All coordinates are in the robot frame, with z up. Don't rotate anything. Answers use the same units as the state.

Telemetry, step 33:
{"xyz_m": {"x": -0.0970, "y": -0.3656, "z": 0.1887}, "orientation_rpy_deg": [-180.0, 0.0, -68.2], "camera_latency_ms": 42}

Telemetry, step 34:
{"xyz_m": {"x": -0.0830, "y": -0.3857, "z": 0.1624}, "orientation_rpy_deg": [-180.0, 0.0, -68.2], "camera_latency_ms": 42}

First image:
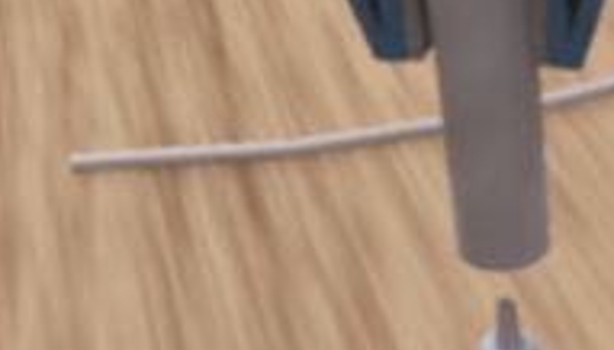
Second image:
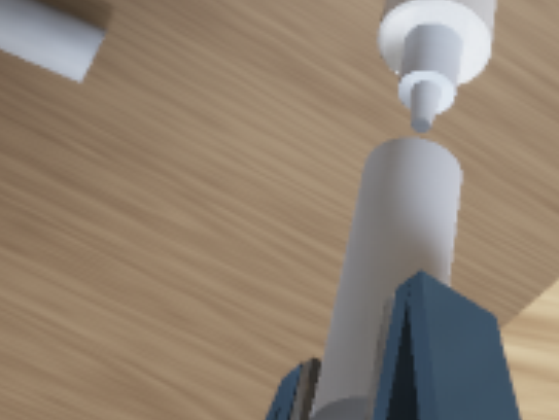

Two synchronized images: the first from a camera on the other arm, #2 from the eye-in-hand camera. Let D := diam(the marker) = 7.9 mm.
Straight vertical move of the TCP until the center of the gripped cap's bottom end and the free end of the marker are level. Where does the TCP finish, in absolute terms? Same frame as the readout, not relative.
{"x": -0.0830, "y": -0.3857, "z": 0.1547}
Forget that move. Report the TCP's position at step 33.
{"x": -0.0970, "y": -0.3656, "z": 0.1887}
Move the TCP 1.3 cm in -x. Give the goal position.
{"x": -0.0960, "y": -0.3857, "z": 0.1624}
